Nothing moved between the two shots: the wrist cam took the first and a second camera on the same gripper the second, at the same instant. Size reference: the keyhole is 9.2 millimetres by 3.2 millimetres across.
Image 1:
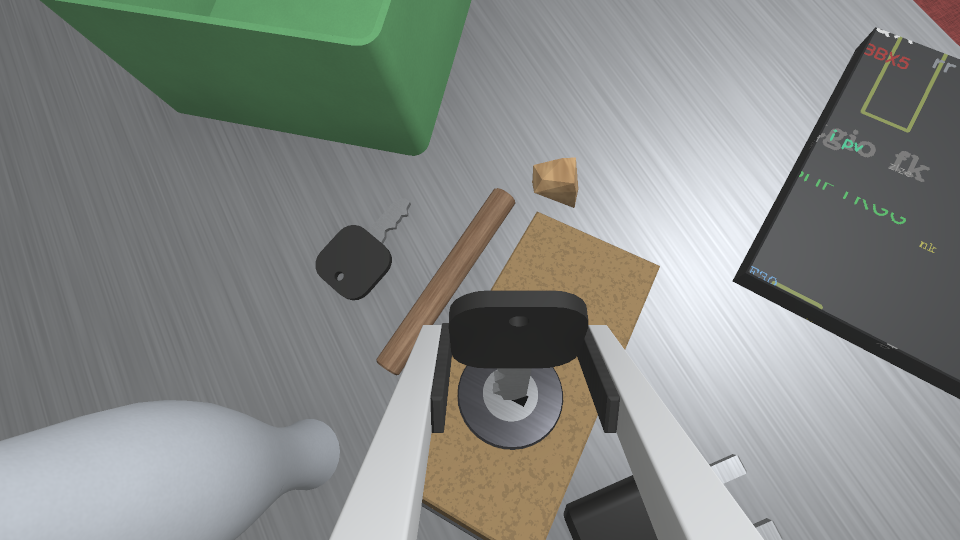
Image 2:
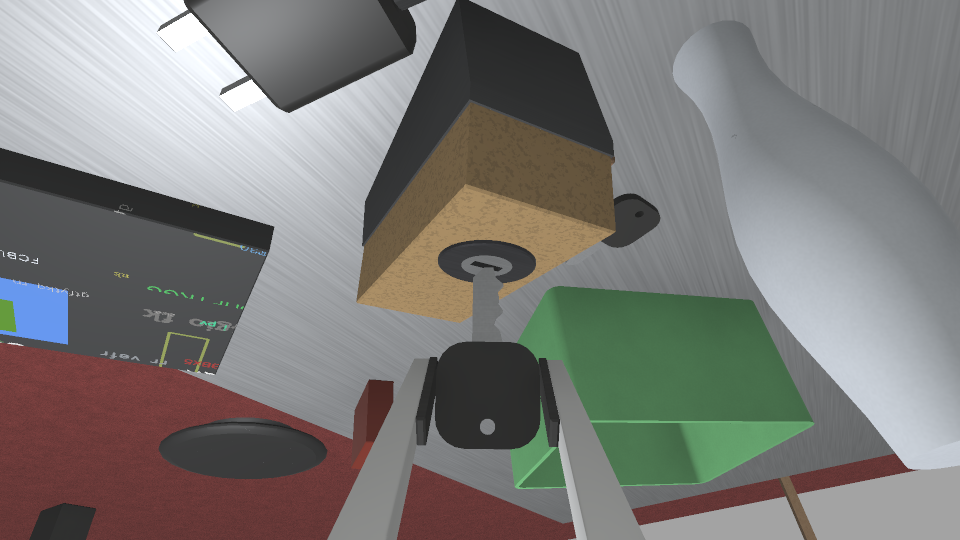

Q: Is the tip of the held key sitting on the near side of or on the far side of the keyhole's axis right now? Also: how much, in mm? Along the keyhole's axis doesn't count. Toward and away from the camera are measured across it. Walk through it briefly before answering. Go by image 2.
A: Image 2: tip at (488, 268), keyhole at (486, 266)
Image 1: tip at (508, 395), keyhole at (510, 393)
Let g be the gap along the axis, d the offset away from image 2's camera, and s the offset to the right in image 2
s ≈ 0.6 mm
In image 2 it looks 0.7 mm out along the axis: 0.92 g + 0.4 d = 0.7
In image 1 it looks -0.7 mm out along the axis: 0.28 g + 0.92 d - 0.28 s = -0.7
Solving: g = 1.2 mm, d = -0.9 mm
Answer: 0.9 mm to the near side

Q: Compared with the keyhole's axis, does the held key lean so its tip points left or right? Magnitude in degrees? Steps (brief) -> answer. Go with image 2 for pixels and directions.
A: Tip at (488, 268)
30 mm back along its center line: (487, 376)
If it were straight, that would be at (484, 374)
The difference has a component of 3.3 px right
At about 3.79 px/mm, that's 3.3 / 3.79 = 0.9 mm
Its back end leans asin(0.9 / 30) = 2° that way, so its tip points left
Answer: 2° left

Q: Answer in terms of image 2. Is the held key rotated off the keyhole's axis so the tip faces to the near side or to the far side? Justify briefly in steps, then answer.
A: Tip at (488, 268)
30 mm back along its center line: (487, 376)
If it were straight, that would be at (484, 374)
The difference has a component of 2.4 px to the far side
At about 0.79 px/mm, that's 2.4 / 0.79 = 3.0 mm
Its back end leans asin(3.0 / 30) = 6° that way, so its tip points to the near side
Answer: Near side

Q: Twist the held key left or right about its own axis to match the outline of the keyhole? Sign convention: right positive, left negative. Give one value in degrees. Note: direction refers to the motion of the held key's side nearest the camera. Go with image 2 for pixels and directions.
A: 28

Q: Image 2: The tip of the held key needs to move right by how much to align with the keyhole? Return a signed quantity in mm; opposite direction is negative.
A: -0.6

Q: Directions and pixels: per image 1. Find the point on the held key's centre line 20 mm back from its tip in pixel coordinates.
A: (512, 363)

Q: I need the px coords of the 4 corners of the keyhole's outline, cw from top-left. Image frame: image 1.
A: (497, 380), (528, 396), (523, 407), (492, 390)

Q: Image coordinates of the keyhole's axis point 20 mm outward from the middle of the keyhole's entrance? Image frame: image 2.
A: (484, 333)

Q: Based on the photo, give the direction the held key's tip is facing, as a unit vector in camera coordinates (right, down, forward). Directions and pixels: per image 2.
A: [0.01, -0.95, 0.30]

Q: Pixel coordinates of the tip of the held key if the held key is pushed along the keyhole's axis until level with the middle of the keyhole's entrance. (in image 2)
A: (488, 265)

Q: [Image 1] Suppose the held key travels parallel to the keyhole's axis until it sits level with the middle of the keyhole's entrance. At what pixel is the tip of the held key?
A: (508, 396)

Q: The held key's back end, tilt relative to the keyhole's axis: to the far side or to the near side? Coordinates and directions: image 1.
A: Far side

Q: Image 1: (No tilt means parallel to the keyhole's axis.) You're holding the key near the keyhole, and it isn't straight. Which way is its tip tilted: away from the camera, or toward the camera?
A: toward
